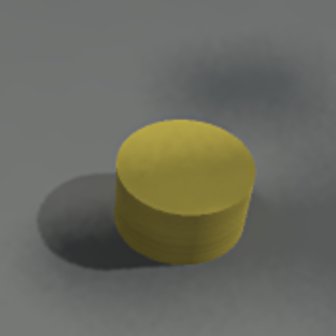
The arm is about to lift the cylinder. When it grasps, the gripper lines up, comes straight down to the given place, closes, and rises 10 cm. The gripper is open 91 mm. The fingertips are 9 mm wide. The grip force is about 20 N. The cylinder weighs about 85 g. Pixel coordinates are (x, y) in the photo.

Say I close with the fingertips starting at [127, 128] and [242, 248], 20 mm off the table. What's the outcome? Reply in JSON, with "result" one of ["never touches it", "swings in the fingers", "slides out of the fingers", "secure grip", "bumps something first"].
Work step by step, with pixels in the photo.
Way in: clear.
The fingers overlap it by 12 mm from their tips.
Width at the pads: 61 mm
Once gripped, the pads press on it head-on.
Weight: about 85 g
Center of mass: [182, 191], 1 mm horizontally from the middle of where it's gripped
The pads can hold that.
Answer: {"result": "secure grip"}
